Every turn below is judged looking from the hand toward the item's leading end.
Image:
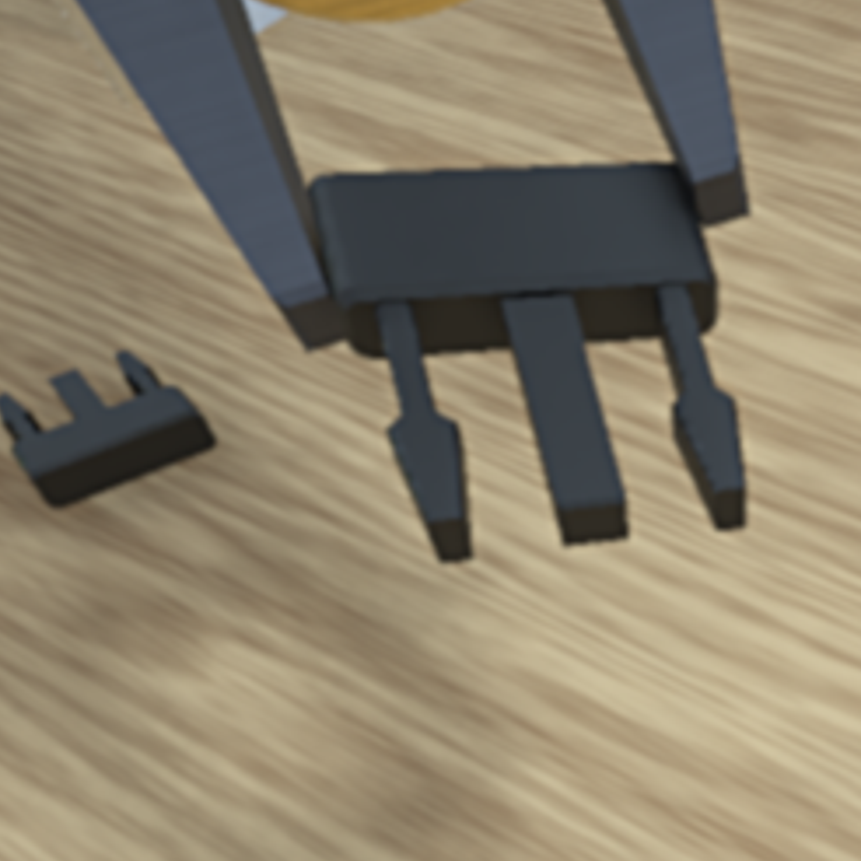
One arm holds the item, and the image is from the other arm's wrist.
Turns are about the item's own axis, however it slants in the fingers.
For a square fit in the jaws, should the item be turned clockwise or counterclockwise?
clockwise
